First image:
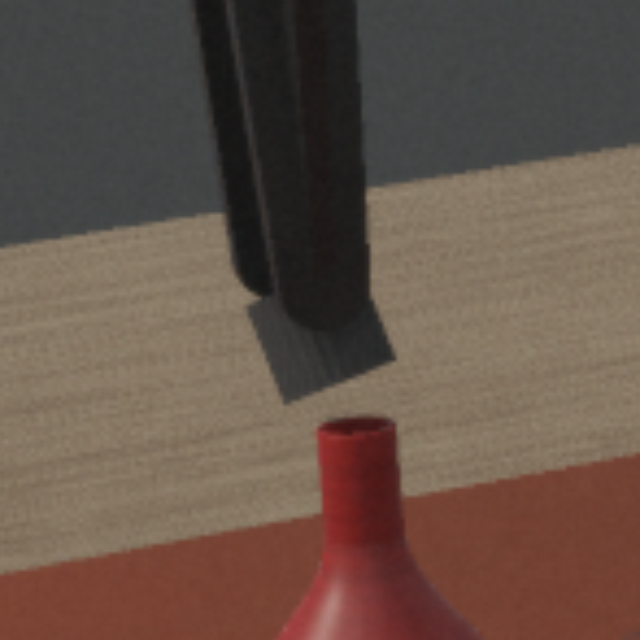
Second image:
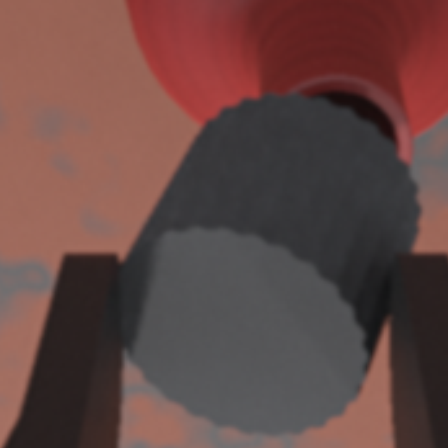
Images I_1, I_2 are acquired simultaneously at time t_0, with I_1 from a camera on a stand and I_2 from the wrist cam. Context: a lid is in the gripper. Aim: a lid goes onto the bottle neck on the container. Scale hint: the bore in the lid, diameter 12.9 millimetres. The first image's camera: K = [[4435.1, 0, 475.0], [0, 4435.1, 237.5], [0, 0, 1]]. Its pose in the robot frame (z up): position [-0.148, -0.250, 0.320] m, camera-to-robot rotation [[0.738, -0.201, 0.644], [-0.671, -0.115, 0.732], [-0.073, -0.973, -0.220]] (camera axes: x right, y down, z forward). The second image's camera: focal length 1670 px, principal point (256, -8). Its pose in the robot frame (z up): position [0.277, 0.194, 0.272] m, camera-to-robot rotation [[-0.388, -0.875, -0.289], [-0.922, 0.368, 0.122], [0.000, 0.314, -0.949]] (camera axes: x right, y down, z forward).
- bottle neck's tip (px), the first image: (356, 425)
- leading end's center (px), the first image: (341, 382)
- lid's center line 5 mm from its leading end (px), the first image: (327, 348)
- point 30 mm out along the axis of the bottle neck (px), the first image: (338, 214)
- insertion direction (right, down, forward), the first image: [0.07, 0.97, 0.22]
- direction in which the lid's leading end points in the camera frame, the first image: [0.37, 0.93, -0.01]
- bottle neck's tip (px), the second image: (336, 148)
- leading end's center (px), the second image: (302, 193)
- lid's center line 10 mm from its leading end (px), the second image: (259, 286)
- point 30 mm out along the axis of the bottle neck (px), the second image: (360, 367)
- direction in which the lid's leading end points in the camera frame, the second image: [0.30, -0.50, 0.81]
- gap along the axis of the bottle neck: 5.7 mm
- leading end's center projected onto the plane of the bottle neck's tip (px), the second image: (300, 159)
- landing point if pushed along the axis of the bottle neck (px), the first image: (344, 422)
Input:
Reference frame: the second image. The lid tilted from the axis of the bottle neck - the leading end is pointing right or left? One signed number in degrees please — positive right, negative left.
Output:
19
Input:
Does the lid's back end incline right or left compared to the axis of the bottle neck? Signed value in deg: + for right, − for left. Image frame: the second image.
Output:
-19
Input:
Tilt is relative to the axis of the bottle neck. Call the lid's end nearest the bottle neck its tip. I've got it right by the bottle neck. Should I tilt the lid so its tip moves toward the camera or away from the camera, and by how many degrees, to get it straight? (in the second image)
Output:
Tip away from the camera, 12°
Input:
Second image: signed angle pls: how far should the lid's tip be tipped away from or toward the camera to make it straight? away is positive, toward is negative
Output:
+12°
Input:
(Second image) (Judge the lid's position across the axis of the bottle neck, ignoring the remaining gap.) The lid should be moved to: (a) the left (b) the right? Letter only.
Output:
b
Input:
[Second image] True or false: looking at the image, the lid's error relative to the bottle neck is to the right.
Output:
False
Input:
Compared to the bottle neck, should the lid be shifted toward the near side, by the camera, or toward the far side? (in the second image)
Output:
Toward the near side, 0.6 mm.
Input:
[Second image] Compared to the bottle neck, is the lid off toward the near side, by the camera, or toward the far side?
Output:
Toward the far side, 0.6 mm.
